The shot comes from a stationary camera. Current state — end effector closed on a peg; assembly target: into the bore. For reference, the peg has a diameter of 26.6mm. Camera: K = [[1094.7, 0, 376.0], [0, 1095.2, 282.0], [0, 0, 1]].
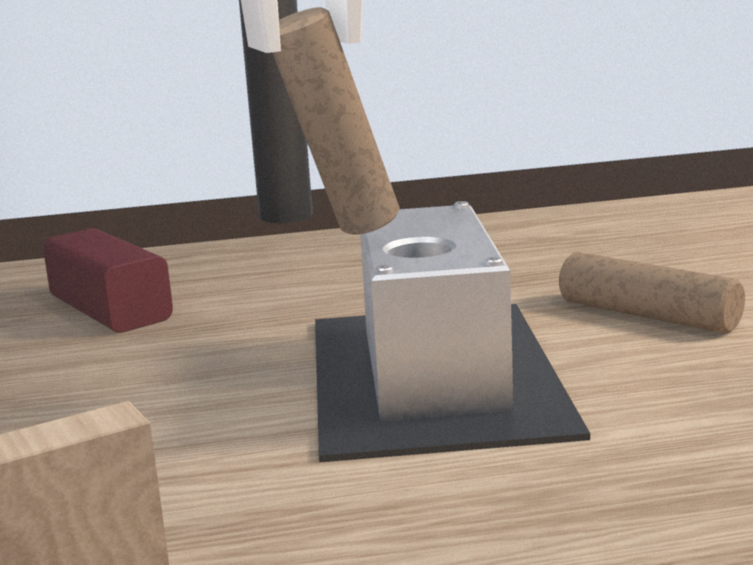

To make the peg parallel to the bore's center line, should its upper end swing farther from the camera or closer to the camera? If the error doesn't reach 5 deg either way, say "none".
Farther

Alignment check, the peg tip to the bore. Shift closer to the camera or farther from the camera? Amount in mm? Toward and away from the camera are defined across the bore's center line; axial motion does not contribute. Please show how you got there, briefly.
Lower end at (371, 221), bore at (419, 247)
Gap along the axis ≈ 10.6 mm
Pushed straight in, it lands at (372, 245)
Its miss has a component of 4.1 px farther from the camera
Scale that way ≈ 0.65 px/mm
Offset = 4.1 / 0.65 = 6.3 mm
So: Closer, 6.3 mm

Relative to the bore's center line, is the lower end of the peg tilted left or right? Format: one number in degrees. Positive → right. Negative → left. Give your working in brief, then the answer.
Lower end at (371, 221)
50 mm back along its center line: (330, 113)
If it were straight, that would be at (363, 103)
The difference has a component of 32.7 px left
At about 2.45 px/mm, that's 32.7 / 2.45 = 13.3 mm
Its upper end leans asin(13.3 / 50) = 15° that way, so its lower end points right
So: +15
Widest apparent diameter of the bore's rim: 65 px
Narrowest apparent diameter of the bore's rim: 18 px
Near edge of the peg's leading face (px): (372, 231)
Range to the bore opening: 46.2 cm
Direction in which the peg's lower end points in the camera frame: [0.32, 0.85, 0.41]
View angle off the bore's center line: 74 deg
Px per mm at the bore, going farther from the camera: 0.7
